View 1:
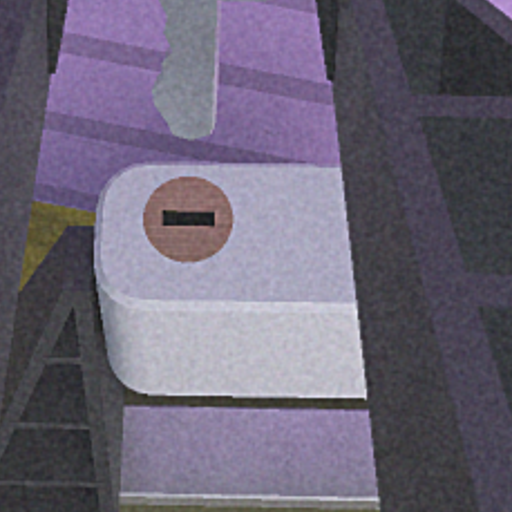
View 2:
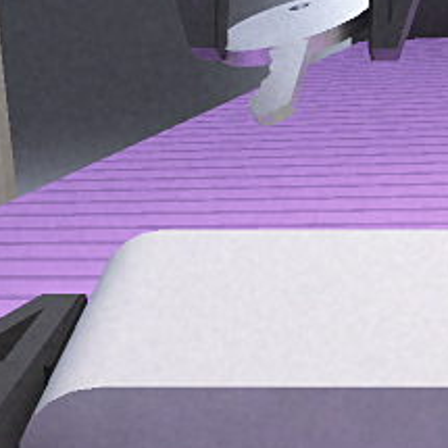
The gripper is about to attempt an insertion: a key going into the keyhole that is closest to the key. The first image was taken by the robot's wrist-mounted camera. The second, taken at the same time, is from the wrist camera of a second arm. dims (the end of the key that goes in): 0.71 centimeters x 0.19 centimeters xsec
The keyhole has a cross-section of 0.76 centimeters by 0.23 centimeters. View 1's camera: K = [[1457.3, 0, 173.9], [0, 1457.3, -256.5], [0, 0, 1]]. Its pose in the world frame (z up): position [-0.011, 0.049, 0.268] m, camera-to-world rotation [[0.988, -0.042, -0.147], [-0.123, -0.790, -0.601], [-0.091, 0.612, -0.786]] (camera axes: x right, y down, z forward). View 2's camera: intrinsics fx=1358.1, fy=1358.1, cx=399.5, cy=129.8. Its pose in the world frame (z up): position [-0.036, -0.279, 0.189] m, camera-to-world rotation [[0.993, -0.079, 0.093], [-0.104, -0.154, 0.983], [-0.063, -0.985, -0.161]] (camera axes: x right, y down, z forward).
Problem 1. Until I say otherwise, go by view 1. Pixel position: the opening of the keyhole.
(188, 218)

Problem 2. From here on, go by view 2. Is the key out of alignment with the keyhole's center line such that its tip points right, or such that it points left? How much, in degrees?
Left, 1 degree

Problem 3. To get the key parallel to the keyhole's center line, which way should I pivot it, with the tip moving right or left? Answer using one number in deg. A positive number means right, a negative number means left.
1

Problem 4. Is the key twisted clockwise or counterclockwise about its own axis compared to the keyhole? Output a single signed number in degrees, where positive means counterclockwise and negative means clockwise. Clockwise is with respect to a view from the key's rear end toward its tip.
-15

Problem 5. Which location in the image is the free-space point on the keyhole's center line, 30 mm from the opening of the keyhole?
(253, 228)

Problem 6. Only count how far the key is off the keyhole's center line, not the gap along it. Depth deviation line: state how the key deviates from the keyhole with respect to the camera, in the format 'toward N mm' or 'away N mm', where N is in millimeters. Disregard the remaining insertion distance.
toward 9.7 mm

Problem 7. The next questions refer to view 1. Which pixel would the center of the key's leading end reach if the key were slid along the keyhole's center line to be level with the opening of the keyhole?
(190, 286)

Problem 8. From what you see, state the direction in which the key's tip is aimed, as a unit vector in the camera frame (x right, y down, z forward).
[0.00, 0.65, 0.76]

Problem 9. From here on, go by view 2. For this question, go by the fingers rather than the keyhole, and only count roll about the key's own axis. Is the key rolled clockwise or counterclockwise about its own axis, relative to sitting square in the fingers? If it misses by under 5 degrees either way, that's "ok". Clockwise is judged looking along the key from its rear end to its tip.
Clockwise

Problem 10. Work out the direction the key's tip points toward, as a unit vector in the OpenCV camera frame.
[-0.02, 0.35, -0.94]

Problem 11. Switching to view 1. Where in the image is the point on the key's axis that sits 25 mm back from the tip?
(185, 21)

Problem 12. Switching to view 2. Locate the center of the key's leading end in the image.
(265, 120)

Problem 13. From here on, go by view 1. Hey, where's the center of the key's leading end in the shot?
(184, 130)

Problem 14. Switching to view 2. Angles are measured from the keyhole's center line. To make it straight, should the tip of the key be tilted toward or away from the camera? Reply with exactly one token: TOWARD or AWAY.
TOWARD

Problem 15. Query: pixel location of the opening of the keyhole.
(226, 333)

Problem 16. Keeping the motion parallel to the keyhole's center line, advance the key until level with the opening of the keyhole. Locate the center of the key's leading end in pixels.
(227, 251)

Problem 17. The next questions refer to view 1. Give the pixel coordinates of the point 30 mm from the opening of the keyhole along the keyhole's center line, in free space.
(184, 117)

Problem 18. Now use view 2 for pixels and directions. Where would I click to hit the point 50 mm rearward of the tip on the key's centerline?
(299, 22)
